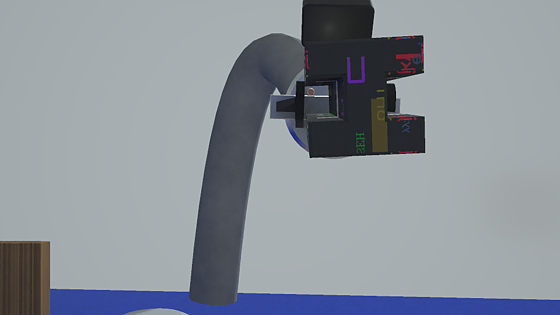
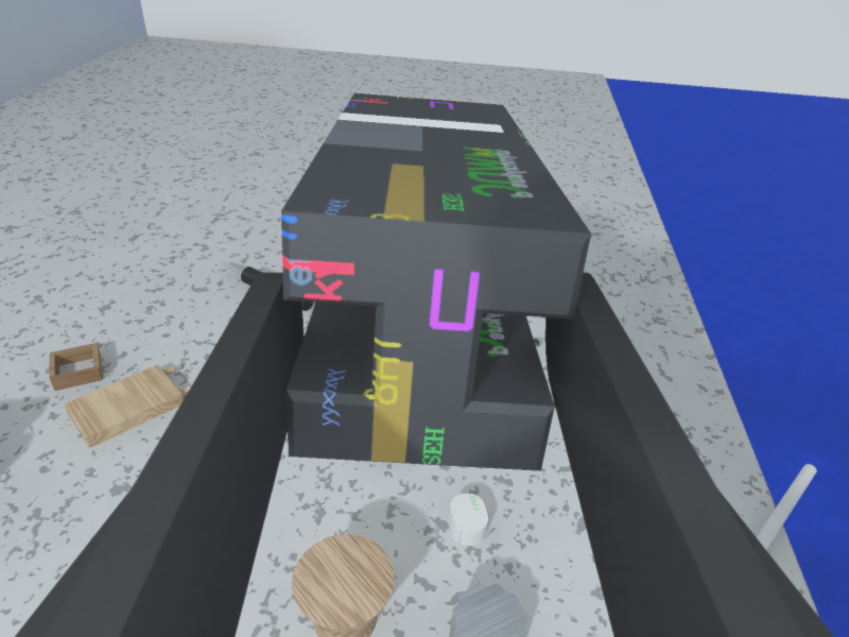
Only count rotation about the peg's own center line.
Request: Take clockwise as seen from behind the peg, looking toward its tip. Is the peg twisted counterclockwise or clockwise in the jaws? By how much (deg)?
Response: clockwise, 4 deg

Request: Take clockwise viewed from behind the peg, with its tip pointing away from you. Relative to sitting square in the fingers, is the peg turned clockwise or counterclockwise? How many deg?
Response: clockwise, 4 deg

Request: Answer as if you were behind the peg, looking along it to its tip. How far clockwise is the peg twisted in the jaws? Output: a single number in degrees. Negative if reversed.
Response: +4

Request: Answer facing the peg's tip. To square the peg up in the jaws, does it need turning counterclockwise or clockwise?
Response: clockwise

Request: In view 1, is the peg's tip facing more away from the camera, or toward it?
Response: toward
